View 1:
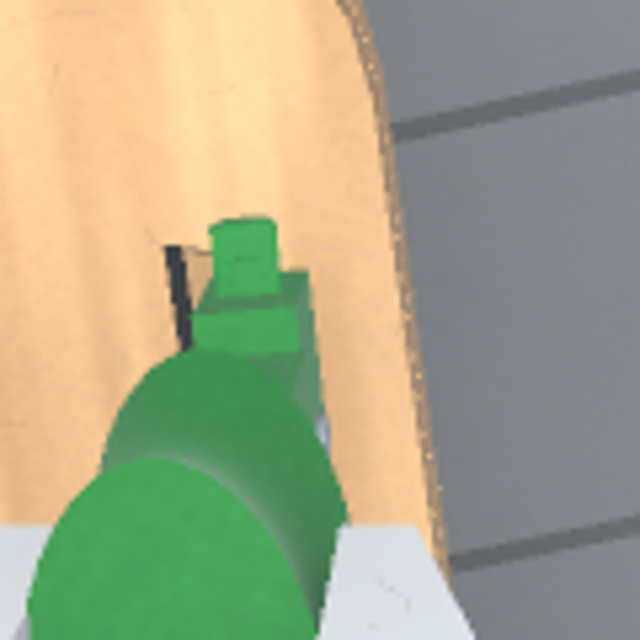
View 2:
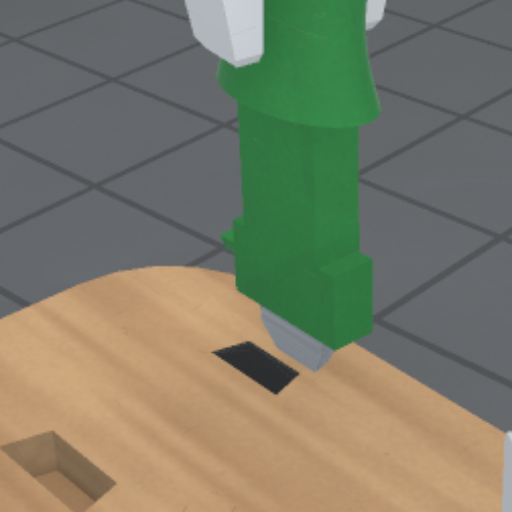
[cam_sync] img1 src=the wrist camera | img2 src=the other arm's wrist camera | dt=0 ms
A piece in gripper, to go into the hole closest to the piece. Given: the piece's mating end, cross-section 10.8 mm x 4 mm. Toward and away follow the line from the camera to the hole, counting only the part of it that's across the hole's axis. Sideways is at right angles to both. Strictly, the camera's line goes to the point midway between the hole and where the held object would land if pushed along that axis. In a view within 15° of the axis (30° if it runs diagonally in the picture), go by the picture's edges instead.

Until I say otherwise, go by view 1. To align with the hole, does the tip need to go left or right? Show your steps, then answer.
Tip at [286, 391], hole at [216, 333]
Gap along the axis ≈ 1.3 mm
Pushed straight in, it lands at [287, 385]
Its miss has a component of 84.9 px right
Scale that way ≈ 16.31 px/mm
Offset = 84.9 / 16.31 = 5.2 mm
=> left
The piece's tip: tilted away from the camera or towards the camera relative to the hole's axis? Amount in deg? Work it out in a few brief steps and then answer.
Tip at [286, 391]
30 mm back along its center line: [235, 551]
If it were straight, that would be at [233, 563]
The difference has a component of 12.2 px towards the camera
At about 19.26 px/mm, that's 12.2 / 19.26 = 0.6 mm
Its tail end leans asin(0.6 / 30) = 1° that way, so its tip points away from the camera
=> 1 deg away
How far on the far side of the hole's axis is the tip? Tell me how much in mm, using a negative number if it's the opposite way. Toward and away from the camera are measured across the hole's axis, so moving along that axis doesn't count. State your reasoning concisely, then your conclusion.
View 1: tip at [286, 391], hole at [216, 333]
View 2: tip at [304, 356], hole at [258, 364]
Let g be the gap along the axis, d the offset away from view 1's camera, and s the offset to the right in view 1
s ≈ 5.2 mm
In view 1 it looks 1.5 mm out along the axis: 0.28 g + 0.96 d - 0.06 s = 1.5
In view 2 it looks 0.8 mm out along the axis: 0.82 g - 0.57 d + 0.11 s = 0.8
Solving: g = 1.3 mm, d = 1.5 mm
=> 1.5
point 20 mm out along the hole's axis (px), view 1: [173, 430]
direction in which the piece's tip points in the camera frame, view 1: [0.00, -0.20, 0.98]
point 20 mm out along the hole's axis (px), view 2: [253, 218]
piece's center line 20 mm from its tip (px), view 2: [299, 207]
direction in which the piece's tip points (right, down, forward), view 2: [0.03, 0.87, 0.50]
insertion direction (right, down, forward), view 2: [0.02, 0.86, 0.52]
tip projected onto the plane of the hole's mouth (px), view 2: [304, 365]
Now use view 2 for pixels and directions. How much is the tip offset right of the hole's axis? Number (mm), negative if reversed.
5.4
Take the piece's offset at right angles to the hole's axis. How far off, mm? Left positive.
-5.4 mm
